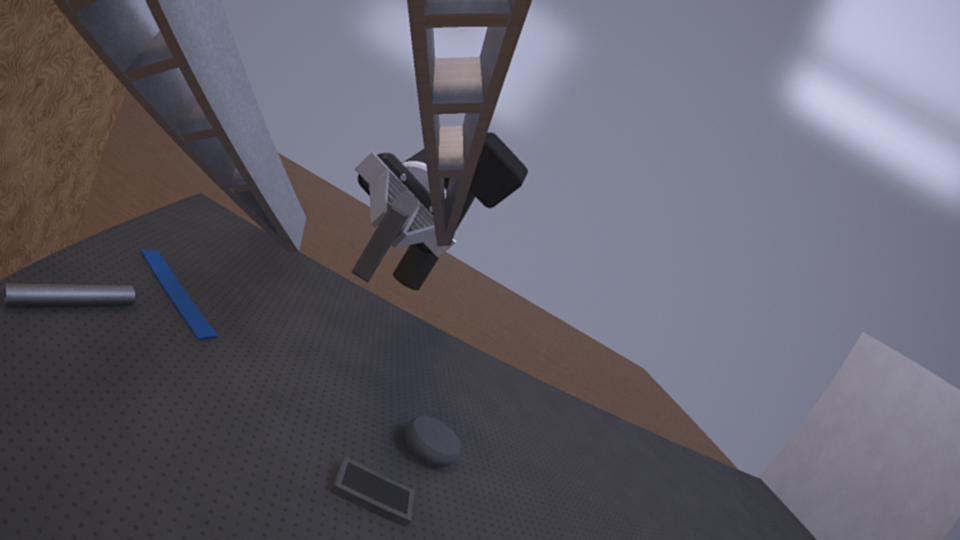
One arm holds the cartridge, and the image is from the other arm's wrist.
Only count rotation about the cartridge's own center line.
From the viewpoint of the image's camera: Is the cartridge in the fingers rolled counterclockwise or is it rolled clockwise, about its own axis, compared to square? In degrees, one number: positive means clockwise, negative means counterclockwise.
-15.3
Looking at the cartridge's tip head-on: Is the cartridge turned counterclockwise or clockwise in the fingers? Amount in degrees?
Counterclockwise, 15.3 degrees
